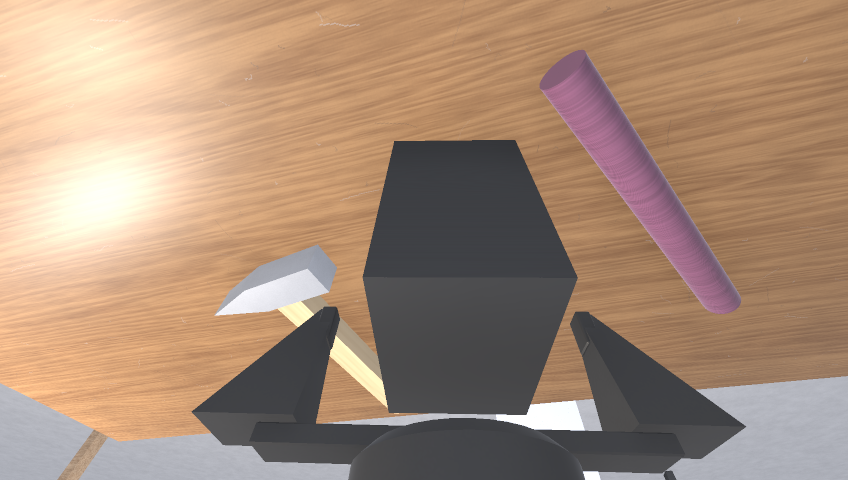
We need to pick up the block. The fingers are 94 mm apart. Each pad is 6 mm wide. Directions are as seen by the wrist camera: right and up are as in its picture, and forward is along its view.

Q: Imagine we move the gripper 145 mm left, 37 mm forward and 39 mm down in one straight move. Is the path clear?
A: No

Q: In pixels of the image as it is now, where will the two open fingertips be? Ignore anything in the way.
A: (74, 372) and (255, 377)

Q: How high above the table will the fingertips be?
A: 76 mm

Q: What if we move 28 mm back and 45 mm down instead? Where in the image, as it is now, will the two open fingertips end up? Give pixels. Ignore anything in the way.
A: (317, 468) and (609, 477)

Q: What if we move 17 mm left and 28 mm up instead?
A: (297, 243) and (529, 246)

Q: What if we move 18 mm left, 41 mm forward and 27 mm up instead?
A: (325, 244) and (504, 247)

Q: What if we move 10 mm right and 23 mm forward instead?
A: (372, 302) and (572, 306)
